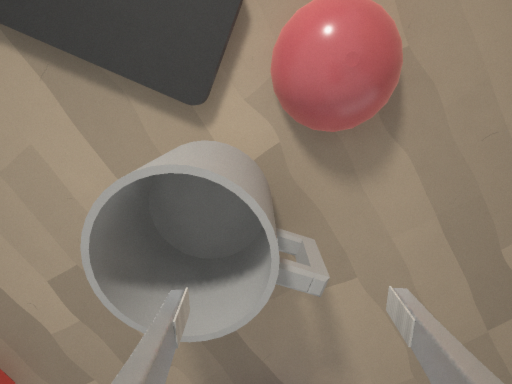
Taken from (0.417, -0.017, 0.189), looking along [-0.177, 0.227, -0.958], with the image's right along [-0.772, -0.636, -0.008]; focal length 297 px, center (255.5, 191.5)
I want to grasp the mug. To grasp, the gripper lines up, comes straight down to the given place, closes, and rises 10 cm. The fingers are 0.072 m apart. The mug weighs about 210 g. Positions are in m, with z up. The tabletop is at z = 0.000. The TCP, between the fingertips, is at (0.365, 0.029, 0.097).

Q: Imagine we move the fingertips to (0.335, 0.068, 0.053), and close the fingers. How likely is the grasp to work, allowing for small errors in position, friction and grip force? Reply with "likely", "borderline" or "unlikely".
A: unlikely

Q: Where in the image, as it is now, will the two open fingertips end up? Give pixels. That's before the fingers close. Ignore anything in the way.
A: (208, 325) and (339, 325)

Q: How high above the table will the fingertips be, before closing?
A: 0.053 m
